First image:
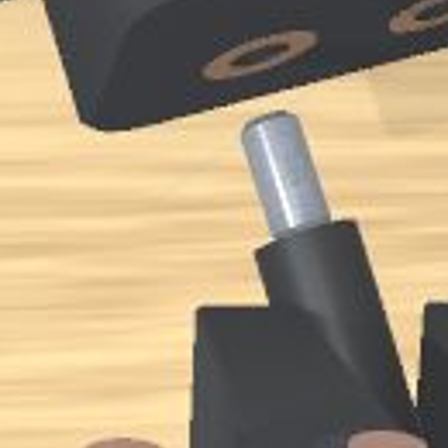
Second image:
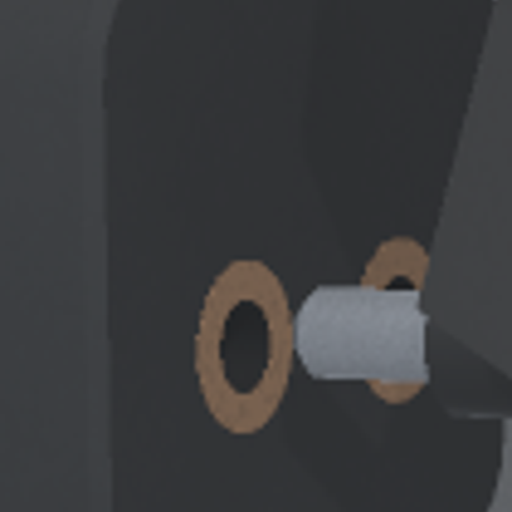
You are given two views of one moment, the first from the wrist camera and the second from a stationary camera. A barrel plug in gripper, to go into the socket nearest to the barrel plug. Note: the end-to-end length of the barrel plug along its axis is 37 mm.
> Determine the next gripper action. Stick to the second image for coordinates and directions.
Shift the barrel plug 1 mm toward the bottom of the picture and 2 mm away from the viewer. Then push it straight in.
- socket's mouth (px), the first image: [259, 55]
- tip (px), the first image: [266, 118]
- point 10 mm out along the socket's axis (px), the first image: [294, 159]
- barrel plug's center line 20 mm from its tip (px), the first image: [335, 336]
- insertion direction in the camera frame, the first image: [-0.26, -0.94, 0.23]
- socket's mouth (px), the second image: [245, 346]
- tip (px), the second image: [310, 332]
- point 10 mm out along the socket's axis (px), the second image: [380, 353]
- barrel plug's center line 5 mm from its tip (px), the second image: [379, 334]
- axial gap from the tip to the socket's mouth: 6 mm
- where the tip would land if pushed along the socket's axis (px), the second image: [229, 328]
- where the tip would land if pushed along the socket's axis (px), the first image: [244, 55]
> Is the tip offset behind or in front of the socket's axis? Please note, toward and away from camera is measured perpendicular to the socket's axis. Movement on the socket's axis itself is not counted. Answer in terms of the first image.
in front
